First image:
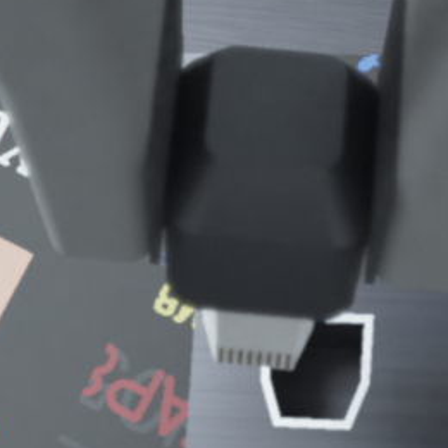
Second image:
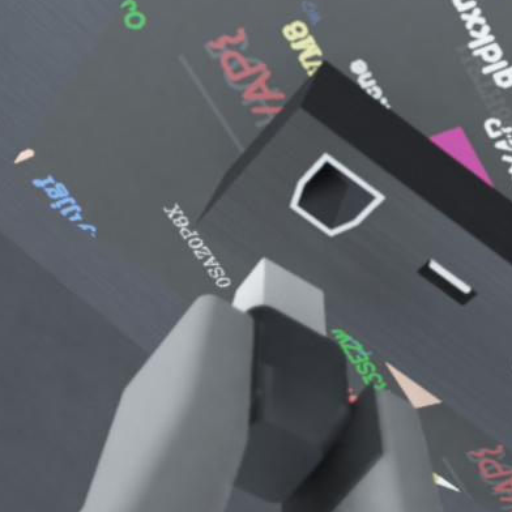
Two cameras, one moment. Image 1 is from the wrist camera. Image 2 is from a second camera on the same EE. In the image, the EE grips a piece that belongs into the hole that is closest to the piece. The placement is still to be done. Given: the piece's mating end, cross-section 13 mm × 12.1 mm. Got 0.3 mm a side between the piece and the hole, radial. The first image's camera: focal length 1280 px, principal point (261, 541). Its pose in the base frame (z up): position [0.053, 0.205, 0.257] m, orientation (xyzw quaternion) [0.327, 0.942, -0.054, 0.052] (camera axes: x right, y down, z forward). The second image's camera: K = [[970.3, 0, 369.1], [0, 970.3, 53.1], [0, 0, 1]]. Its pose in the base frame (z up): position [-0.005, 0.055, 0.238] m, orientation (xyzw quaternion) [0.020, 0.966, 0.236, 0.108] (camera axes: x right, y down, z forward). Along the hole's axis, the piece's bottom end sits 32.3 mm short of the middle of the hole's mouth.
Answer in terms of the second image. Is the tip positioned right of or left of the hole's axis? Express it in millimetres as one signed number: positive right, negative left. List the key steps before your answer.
Tip at (271, 300), hole at (332, 198)
Gap along the axis ≈ 32.3 mm
Pushed straight in, it lands at (318, 190)
Its miss has a component of 16.7 px left
Scale that way ≈ 5.03 px/mm
Offset = 16.7 / 5.03 = 3.3 mm
Final answer: -3.3
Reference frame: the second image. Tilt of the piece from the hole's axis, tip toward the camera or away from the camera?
Away
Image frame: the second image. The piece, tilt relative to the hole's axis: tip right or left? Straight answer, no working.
Left
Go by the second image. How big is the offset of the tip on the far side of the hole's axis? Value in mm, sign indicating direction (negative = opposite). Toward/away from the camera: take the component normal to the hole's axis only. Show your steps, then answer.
The second image: tip at (271, 300), hole at (332, 198)
The first image: tip at (258, 314), hole at (315, 370)
Let g be the gap along the axis, d the offset away from the second image's camera, and s the offset to the right in the second image
s ≈ -3.3 mm
In the second image it looks 19.7 mm out along the axis: 0.63 g + 0.78 d + 0.01 s = 19.7
In the first image it looks 8.3 mm out along the axis: 0.22 g - 0.96 d - 0.17 s = 8.3
Solving: g = 32.2 mm, d = -0.7 mm
Final answer: -0.7
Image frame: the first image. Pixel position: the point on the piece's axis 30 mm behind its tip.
(273, 151)
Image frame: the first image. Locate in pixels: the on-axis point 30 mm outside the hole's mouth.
(291, 316)
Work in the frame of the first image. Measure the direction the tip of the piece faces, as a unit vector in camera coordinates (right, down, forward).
[-0.05, 0.31, 0.95]
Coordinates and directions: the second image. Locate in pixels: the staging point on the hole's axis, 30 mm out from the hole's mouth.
(292, 301)
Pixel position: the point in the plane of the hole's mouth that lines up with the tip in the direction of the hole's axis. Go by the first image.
(290, 372)
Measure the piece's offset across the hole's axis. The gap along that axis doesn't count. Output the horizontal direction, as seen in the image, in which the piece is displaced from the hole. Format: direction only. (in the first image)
left
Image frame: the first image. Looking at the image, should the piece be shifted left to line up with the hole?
No
